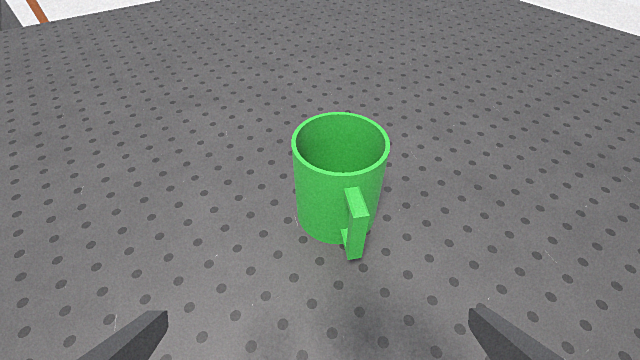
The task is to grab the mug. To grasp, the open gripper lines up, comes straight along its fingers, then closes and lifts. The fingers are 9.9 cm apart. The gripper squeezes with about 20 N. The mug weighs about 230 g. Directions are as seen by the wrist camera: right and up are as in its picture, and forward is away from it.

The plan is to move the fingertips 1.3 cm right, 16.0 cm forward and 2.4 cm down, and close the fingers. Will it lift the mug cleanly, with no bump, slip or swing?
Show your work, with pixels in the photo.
Open fingertips: [276, 262] and [393, 261]
Their height above the table: 2.0 cm
Way in: clear.
Between the pads: nothing. They close 0.1 cm to the side of it.
Answer: No

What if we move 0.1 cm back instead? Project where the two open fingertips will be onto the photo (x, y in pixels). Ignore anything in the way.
[166, 320] and [470, 317]

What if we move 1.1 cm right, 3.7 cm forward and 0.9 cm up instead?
[232, 261] and [452, 260]

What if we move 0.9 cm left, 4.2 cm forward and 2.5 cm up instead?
[193, 225] and [406, 224]

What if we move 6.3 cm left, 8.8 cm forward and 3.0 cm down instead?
[135, 304] and [297, 302]

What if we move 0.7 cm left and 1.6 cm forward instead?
[170, 299] and [429, 297]

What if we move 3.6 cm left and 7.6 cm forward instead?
[169, 259] and [342, 258]
